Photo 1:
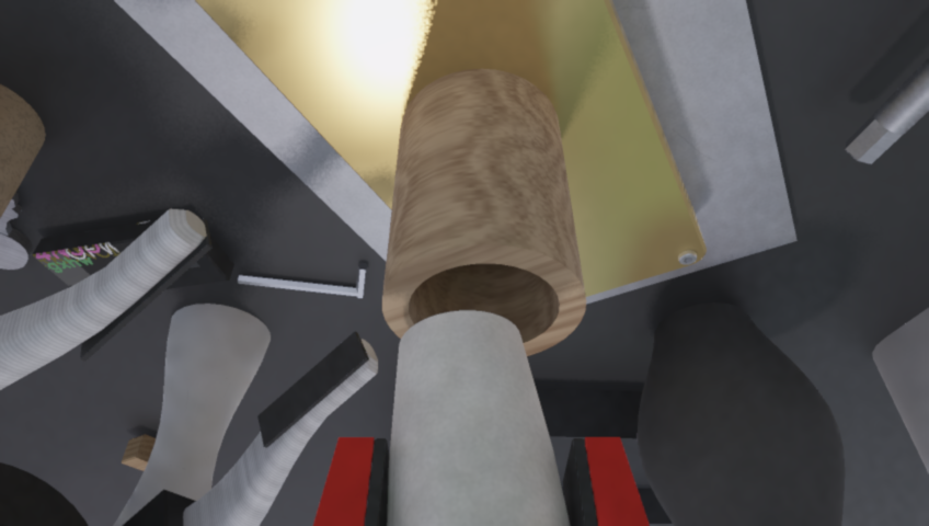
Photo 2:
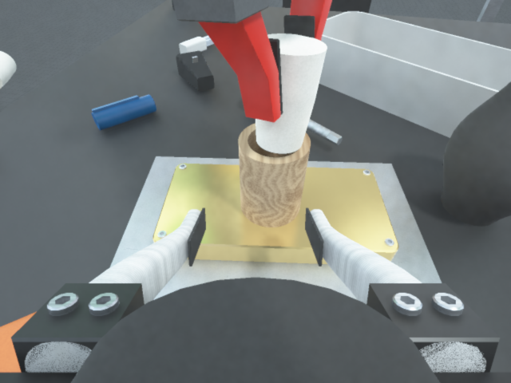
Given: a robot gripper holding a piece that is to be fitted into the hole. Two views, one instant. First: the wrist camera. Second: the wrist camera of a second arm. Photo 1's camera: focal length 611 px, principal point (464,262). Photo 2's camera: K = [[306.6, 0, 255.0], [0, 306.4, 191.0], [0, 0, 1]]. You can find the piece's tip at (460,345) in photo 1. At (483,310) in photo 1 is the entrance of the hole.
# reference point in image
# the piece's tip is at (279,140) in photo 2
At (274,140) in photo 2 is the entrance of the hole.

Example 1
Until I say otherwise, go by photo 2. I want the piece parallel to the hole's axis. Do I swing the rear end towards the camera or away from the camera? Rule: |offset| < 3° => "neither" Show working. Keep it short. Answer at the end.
If it were straight, the piece would be seen about 54° from end-on
It's seen about 58° from end-on
Its rear end leans 58 - 54 = 4° away from the camera, so its leading end points towards the camera
So: towards
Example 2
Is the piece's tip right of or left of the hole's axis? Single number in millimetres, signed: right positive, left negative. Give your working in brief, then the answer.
Leading end at (279,140), hole at (274,140)
Gap along the axis ≈ 4.4 mm
Pushed straight in, it lands at (278,147)
Its miss has a component of 4.8 px right
Scale that way ≈ 2.02 px/mm
Offset = 4.8 / 2.02 = 2.4 mm
So: 2.4
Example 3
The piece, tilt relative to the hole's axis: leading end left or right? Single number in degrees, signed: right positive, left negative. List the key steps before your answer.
Leading end at (279,140)
30 mm back along its center line: (286,78)
If it were straight, that would be at (284,80)
The difference has a component of 2.7 px right
At about 2.44 px/mm, that's 2.7 / 2.44 = 1.1 mm
Its rear end leans asin(1.1 / 30) = 2° that way, so its leading end points left
So: -2
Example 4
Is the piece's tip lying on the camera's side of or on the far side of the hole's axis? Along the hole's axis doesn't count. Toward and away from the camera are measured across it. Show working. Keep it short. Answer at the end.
Photo 2: leading end at (279,140), hole at (274,140)
Photo 1: leading end at (460,345), hole at (483,310)
Let g be the gap along the axis, d the offset away from photo 2's camera, and s the offset to the right in photo 2
s ≈ 2.3 mm
In photo 2 it looks 0.1 mm out along the axis: 0.81 g + 0.59 d - 0.01 s = 0.1
In photo 1 it looks -4.4 mm across the axis (right is positive): 0.91 d + 0.41 s = -4.4
Solving: g = 4.4 mm, d = -5.9 mm
So: camera's side
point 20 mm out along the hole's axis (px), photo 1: (486,415)
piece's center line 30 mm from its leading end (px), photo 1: (476,518)
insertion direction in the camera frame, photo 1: [0.00, -0.77, 0.63]
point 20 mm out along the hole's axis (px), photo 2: (276,104)
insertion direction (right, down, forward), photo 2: [-0.01, 0.70, 0.71]
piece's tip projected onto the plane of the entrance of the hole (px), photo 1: (460,325)
